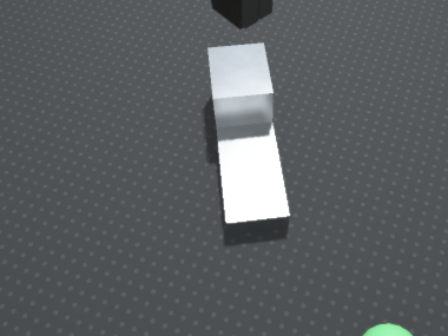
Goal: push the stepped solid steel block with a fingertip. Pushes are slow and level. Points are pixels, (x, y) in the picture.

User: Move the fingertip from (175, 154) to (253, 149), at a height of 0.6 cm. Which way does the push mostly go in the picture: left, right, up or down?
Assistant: right

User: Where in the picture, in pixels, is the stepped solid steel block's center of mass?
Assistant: (244, 121)

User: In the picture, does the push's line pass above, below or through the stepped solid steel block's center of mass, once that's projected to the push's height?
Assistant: Below it

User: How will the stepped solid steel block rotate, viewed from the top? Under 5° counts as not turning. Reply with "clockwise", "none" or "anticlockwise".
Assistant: anticlockwise
